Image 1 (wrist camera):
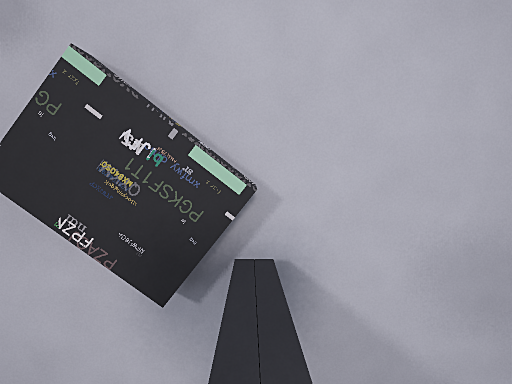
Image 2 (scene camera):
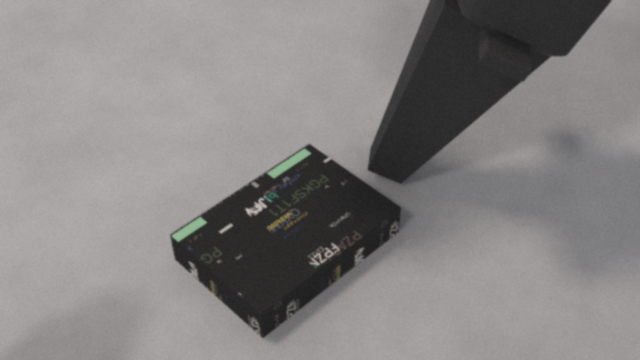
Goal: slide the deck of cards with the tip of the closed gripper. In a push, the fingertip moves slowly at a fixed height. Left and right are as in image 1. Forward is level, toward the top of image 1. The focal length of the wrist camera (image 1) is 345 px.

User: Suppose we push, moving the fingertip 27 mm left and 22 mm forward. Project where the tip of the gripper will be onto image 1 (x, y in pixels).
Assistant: (186, 220)

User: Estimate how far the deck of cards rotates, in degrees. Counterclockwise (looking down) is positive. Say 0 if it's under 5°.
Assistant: 0
